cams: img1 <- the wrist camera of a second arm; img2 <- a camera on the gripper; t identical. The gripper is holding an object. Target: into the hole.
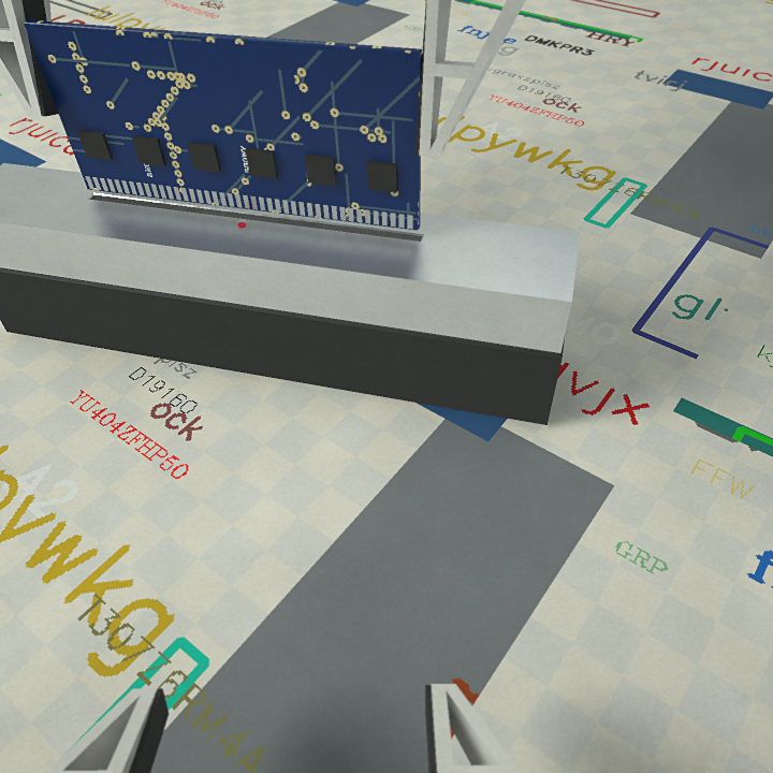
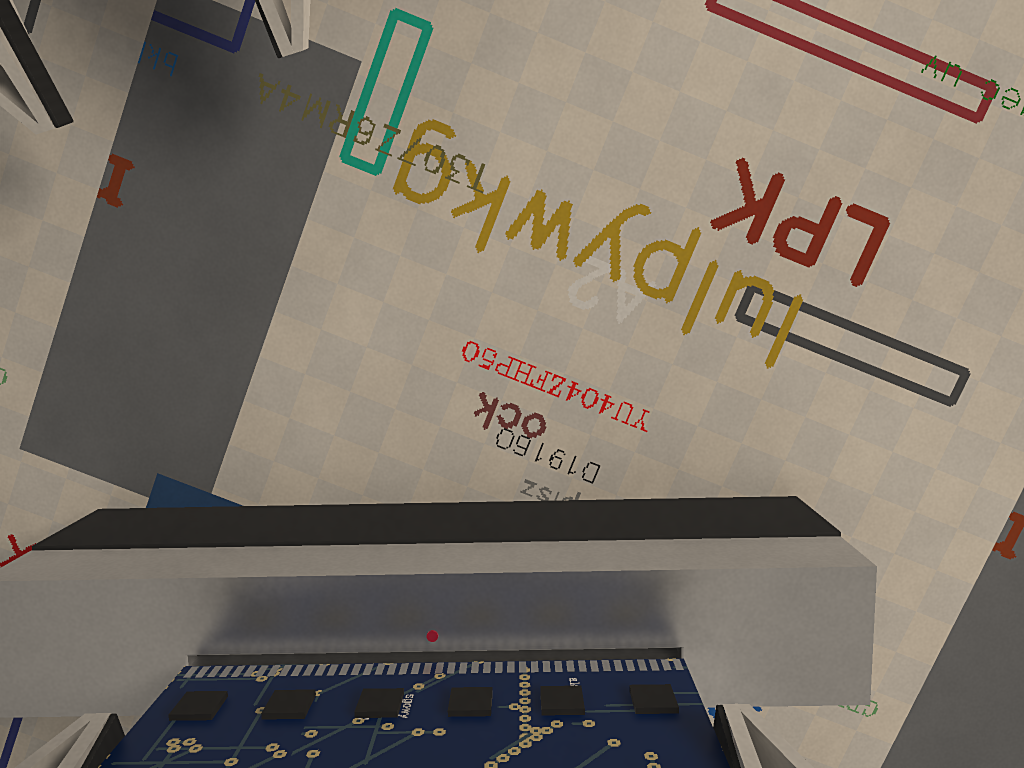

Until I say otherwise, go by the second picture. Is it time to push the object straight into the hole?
Yes. It's lined up and straight, so guide it straight in.
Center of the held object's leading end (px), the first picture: (246, 207)
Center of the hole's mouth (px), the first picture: (248, 215)
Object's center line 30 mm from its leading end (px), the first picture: (221, 83)
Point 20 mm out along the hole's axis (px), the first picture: (233, 138)
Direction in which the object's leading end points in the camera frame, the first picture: [0.03, 0.68, 0.74]
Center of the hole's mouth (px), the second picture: (433, 658)
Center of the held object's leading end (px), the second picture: (433, 666)
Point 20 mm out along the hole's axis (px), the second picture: (418, 726)
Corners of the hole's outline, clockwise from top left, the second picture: (194, 656), (674, 648), (673, 661), (195, 668)
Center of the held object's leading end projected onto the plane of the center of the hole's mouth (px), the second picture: (434, 659)
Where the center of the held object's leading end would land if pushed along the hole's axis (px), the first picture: (248, 215)

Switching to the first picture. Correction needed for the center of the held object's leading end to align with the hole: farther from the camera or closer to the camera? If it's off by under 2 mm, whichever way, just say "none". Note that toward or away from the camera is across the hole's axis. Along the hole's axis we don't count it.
none

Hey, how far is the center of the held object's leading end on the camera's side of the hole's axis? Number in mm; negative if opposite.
-0.3
